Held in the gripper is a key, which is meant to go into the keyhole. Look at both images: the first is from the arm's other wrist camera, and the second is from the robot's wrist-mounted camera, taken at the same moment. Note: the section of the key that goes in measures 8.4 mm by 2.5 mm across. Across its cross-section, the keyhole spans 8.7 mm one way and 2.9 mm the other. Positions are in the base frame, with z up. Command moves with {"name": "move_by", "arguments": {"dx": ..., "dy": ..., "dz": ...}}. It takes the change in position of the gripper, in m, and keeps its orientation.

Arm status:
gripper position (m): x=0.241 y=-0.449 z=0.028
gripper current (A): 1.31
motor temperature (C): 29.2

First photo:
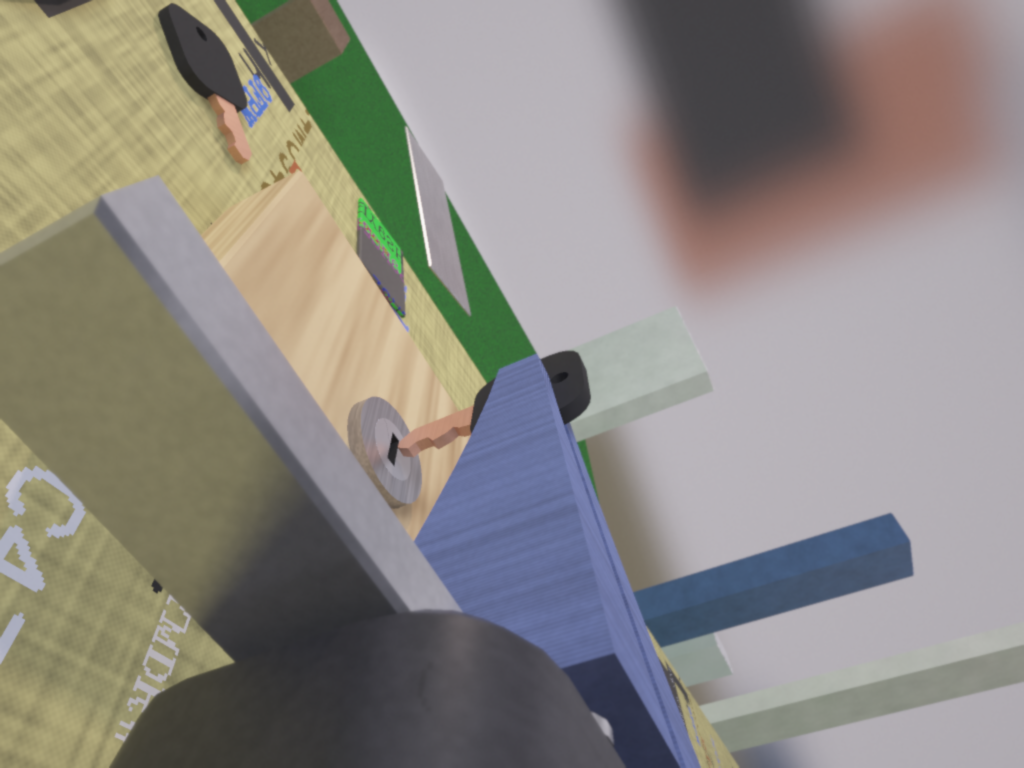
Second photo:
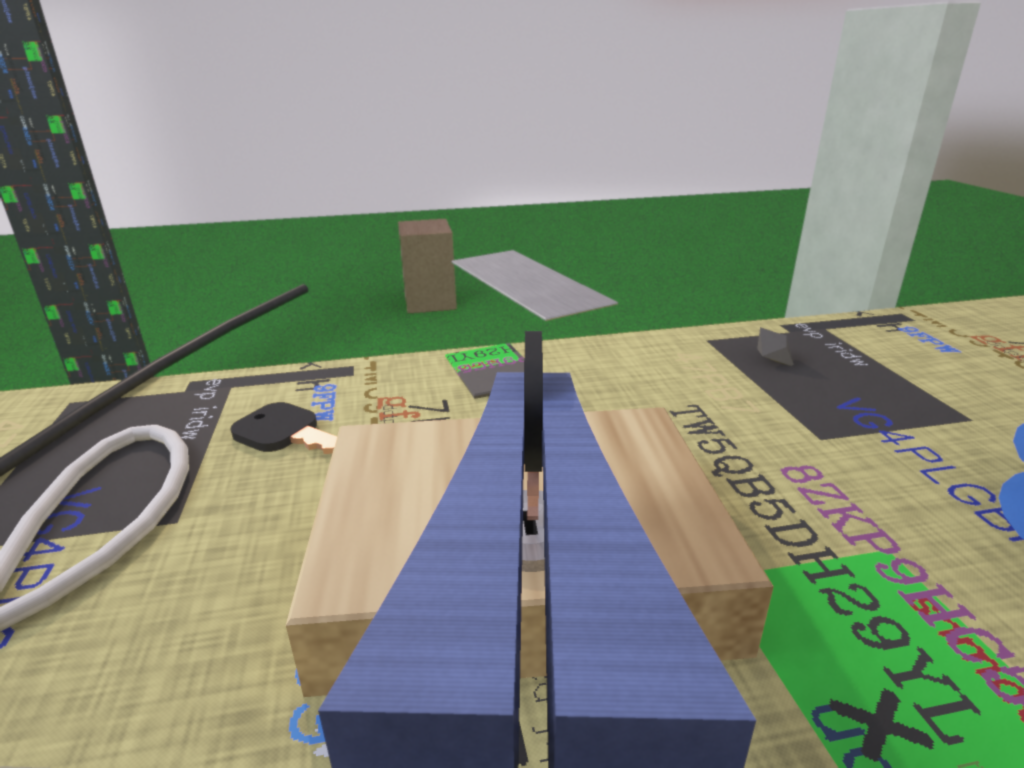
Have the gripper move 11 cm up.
{"name": "move_by", "arguments": {"dx": 0.000, "dy": 0.000, "dz": 0.110}}
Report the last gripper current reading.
1.31 A
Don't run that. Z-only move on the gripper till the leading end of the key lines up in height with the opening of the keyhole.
{"name": "move_by", "arguments": {"dx": 0.000, "dy": 0.000, "dz": -0.002}}
